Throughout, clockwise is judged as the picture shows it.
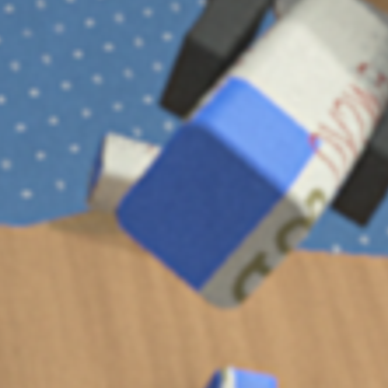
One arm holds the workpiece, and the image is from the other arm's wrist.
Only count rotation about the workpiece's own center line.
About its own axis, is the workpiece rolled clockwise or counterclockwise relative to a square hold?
clockwise
